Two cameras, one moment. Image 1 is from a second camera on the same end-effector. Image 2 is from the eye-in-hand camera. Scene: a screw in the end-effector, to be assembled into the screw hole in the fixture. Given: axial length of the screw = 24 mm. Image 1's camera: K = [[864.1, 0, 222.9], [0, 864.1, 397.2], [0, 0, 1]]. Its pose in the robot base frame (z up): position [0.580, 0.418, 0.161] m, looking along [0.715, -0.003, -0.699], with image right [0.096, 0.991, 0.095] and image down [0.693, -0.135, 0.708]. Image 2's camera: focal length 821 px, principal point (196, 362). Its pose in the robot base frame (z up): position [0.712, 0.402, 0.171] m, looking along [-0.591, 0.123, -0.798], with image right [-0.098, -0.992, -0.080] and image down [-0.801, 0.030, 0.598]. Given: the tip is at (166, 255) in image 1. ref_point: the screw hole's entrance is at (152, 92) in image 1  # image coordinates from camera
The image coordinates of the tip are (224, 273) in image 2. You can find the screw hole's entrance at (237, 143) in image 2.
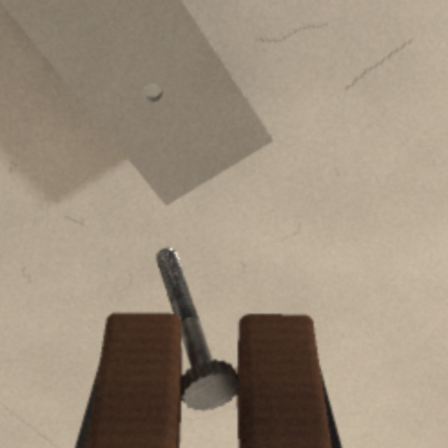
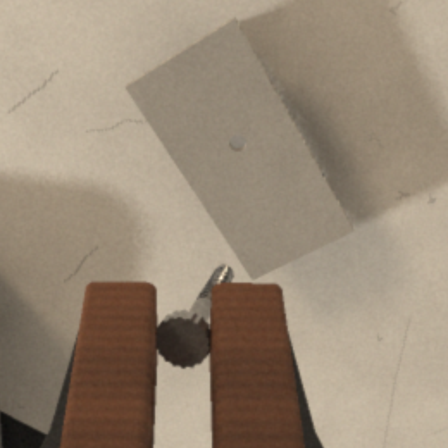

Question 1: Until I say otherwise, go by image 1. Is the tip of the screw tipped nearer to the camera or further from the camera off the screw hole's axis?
Nearer

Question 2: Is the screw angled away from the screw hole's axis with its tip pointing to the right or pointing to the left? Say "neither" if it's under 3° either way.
Left

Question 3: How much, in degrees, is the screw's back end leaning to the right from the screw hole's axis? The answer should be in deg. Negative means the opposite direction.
10

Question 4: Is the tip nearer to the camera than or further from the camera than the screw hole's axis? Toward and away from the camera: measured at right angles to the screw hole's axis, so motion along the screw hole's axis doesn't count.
Nearer
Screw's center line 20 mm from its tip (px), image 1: (203, 367)
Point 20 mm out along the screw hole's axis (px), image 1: (157, 150)
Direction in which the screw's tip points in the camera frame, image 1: [-0.27, -0.78, 0.56]
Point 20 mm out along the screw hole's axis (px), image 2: (233, 186)
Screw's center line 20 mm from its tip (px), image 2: (189, 329)
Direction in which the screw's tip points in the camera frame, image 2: [0.25, -0.45, 0.85]
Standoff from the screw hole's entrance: 49 mm
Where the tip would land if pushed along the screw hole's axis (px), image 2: (237, 146)
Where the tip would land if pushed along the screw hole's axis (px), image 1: (152, 89)

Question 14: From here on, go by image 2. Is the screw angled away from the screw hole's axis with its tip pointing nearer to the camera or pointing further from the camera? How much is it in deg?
Further, 8°

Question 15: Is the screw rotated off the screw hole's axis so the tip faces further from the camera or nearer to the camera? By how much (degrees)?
Further, 8°
